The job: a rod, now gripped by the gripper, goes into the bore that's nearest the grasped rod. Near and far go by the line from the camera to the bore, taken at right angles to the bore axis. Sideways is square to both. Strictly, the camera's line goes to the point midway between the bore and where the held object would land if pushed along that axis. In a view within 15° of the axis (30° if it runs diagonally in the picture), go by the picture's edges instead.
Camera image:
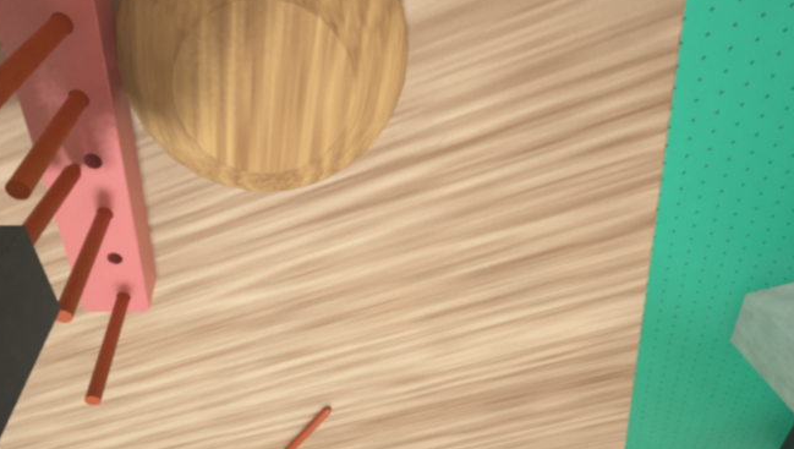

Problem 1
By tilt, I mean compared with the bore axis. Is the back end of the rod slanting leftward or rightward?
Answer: It slants leftward.
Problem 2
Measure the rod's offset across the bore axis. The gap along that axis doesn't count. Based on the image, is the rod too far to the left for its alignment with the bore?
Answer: Yes
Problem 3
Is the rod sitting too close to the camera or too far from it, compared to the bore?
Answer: Too far
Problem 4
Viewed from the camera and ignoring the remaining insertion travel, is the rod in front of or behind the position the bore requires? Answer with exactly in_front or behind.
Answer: behind
